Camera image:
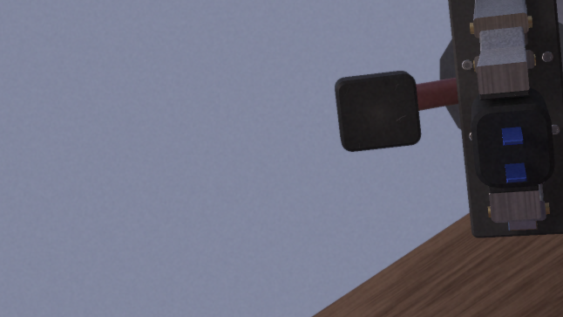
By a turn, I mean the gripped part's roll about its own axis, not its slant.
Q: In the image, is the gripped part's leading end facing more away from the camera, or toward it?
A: toward
